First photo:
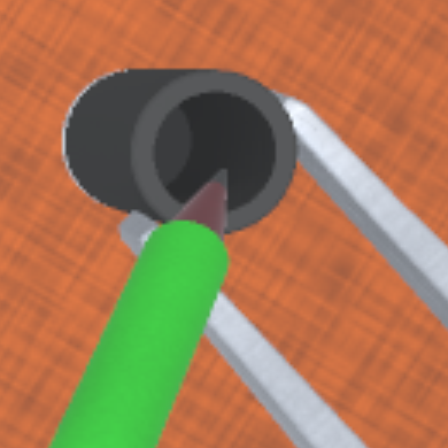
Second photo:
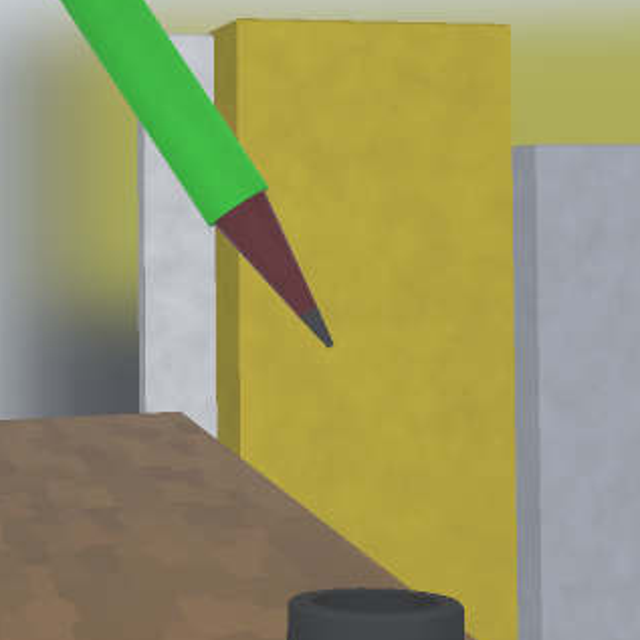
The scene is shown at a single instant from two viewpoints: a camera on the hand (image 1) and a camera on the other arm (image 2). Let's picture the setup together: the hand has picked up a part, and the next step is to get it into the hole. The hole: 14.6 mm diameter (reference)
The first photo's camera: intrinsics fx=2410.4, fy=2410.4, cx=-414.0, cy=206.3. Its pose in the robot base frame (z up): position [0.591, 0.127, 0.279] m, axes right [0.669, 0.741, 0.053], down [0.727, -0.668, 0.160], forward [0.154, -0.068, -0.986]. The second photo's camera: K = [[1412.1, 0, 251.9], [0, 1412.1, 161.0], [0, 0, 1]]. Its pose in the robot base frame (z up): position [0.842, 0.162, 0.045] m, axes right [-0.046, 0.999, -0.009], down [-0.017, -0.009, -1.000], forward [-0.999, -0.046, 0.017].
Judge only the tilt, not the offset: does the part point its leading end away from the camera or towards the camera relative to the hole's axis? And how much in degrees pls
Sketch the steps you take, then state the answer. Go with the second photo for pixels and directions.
If it were straight, the part would be seen about 91° from end-on
It's seen about 88° from end-on
Its rear end leans 91 - 88 = 3° towards the camera, so its leading end points away from the camera
So: away, 3°

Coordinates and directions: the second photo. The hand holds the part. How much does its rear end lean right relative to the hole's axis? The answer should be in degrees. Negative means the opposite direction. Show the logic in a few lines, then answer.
Leading end at (331, 346)
30 mm back along its center line: (192, 137)
If it were straight, that would be at (331, 97)
The difference has a component of 137.6 px left
At about 8.24 px/mm, that's 137.6 / 8.24 = 16.7 mm
Its rear end leans asin(16.7 / 30) = 34° that way, so its leading end points right
So: -34

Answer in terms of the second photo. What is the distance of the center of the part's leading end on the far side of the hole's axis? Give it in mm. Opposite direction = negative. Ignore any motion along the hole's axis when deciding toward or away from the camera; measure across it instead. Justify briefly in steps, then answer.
The second photo: leading end at (331, 346), hole at (375, 601)
The first photo: leading end at (223, 171), hole at (214, 152)
Let g be the gap along the axis, d the offset away from the second photo's camera, and s the offset to the right in the second photo
s ≈ -5.0 mm
In the second photo it looks 28.7 mm out along the axis: 0.99 g + 0.16 d = 28.7
In the first photo it looks 1.2 mm out along the axis: 0.23 g - 0.74 d + 0.63 s = 1.2
Solving: g = 28.5 mm, d = 3.0 mm
So: 3.0
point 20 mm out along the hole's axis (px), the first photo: (257, 159)
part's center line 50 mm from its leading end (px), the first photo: (117, 413)
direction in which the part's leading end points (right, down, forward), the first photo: [0.40, -0.45, 0.79]
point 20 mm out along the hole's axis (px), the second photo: (374, 421)
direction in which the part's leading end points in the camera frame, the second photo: [0.55, 0.83, -0.10]
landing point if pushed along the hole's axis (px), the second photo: (331, 595)
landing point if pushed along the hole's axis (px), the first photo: (166, 161)

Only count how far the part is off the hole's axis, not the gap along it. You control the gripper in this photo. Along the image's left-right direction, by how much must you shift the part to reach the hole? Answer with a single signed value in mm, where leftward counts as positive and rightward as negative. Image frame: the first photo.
-5.8 mm

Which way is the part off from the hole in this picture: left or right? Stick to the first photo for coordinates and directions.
left
